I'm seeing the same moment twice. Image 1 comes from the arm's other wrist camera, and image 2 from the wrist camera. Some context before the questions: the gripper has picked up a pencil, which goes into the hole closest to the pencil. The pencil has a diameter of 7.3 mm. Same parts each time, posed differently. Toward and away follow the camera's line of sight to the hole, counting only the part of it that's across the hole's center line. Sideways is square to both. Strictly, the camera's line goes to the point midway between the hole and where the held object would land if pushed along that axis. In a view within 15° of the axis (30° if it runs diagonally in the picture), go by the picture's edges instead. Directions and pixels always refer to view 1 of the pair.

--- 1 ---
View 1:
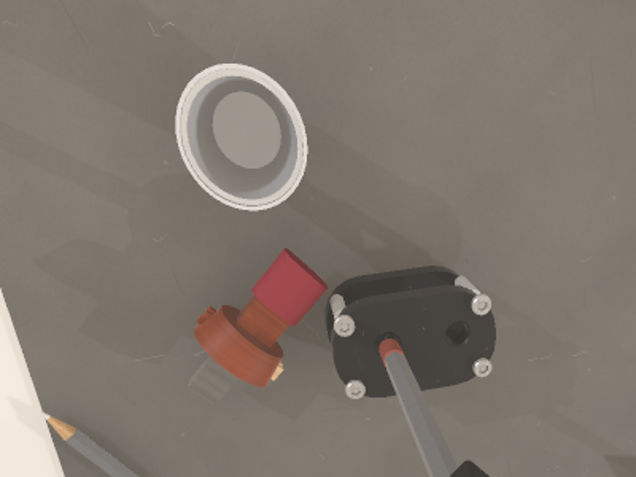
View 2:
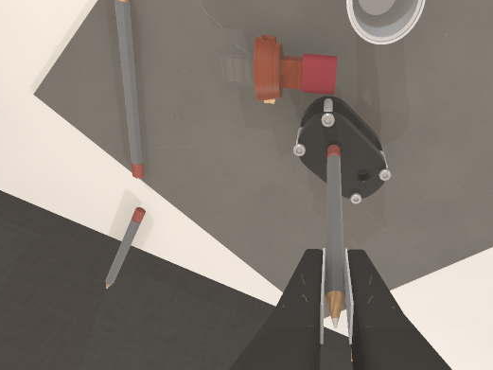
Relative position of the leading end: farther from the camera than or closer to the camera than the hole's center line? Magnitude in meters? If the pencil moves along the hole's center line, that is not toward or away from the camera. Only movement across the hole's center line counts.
0.0000 m
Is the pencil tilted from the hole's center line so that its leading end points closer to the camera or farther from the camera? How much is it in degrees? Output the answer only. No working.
0°

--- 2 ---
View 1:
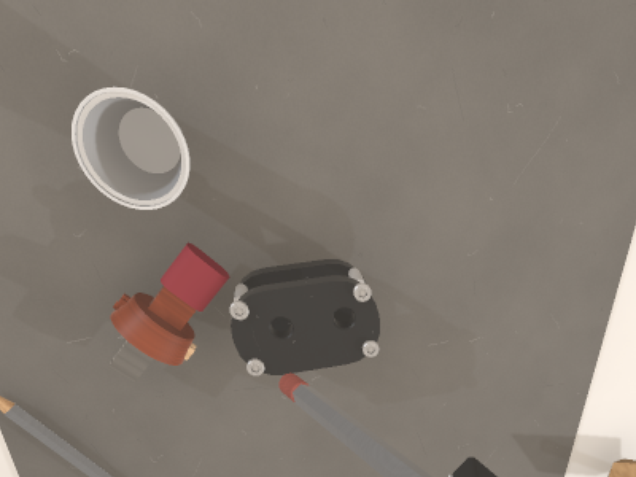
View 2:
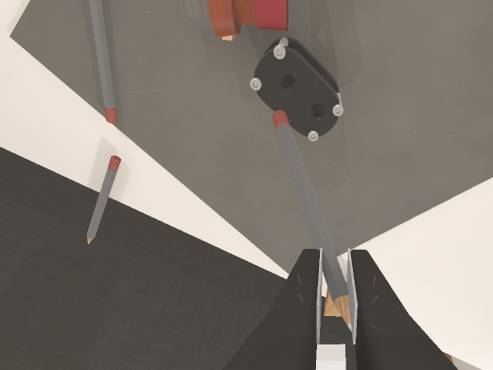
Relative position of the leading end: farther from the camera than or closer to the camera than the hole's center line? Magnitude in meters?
0.0010 m farther
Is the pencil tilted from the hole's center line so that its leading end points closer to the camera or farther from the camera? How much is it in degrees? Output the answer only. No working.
6° farther

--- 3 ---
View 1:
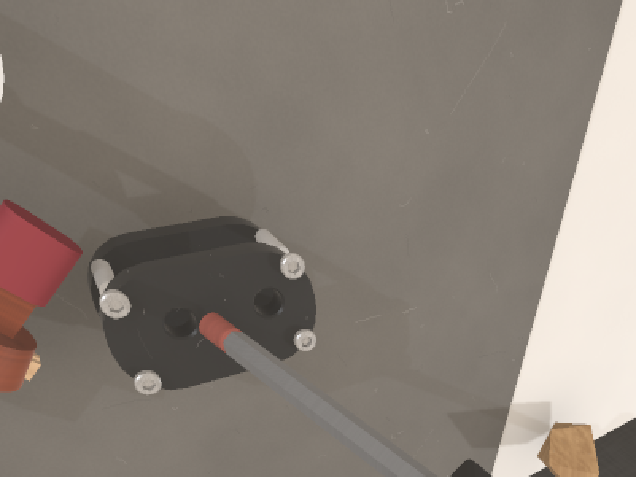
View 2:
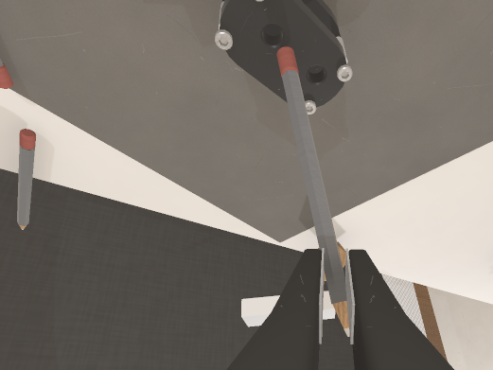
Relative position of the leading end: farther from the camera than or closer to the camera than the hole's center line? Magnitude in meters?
0.0021 m farther
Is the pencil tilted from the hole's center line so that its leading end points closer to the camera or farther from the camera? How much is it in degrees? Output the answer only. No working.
11° closer

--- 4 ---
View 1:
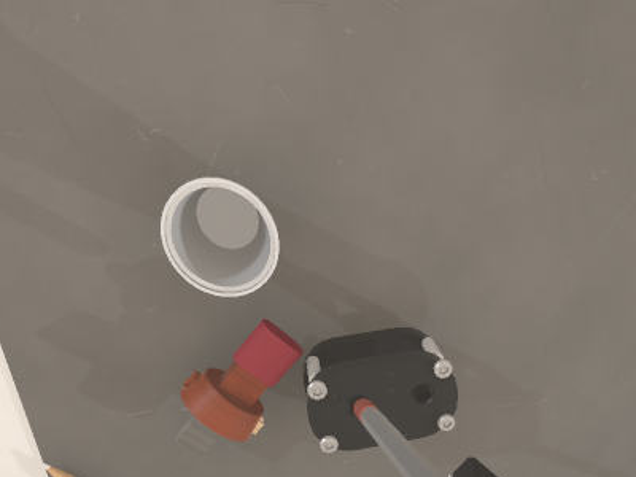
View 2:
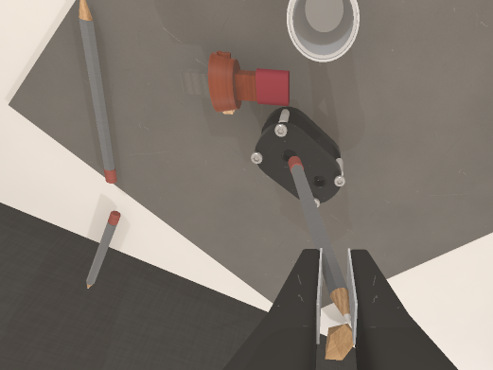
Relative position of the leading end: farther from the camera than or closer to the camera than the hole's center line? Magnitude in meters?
0.0049 m closer
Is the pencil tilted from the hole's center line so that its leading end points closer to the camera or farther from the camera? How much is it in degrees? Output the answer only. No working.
11° farther

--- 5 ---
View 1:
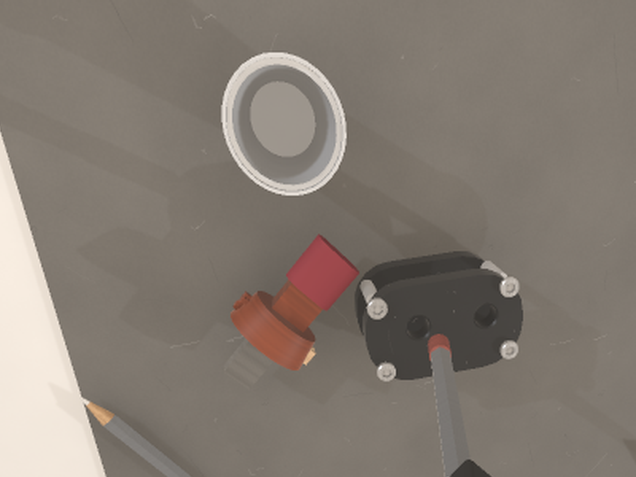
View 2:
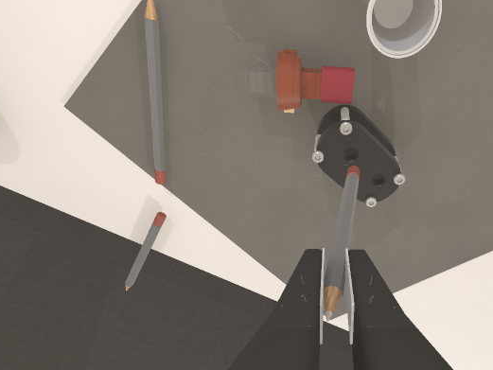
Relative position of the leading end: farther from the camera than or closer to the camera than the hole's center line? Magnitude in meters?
0.0042 m farther

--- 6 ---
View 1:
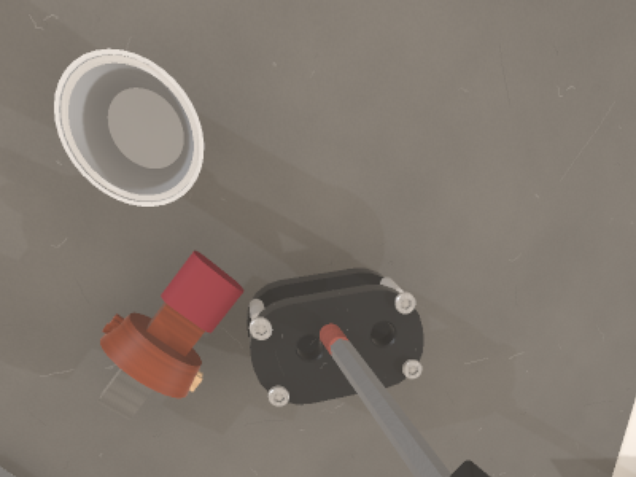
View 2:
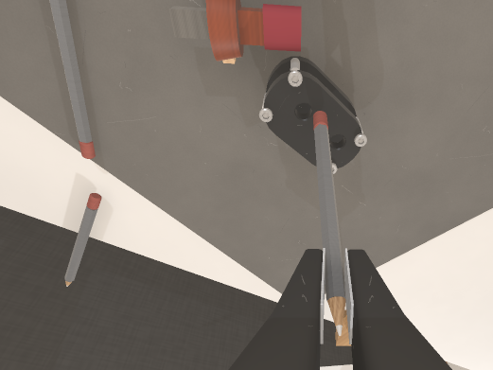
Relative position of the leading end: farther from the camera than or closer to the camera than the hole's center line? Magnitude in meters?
0.0031 m closer
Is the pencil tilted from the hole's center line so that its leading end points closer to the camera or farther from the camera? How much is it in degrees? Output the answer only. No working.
9° closer
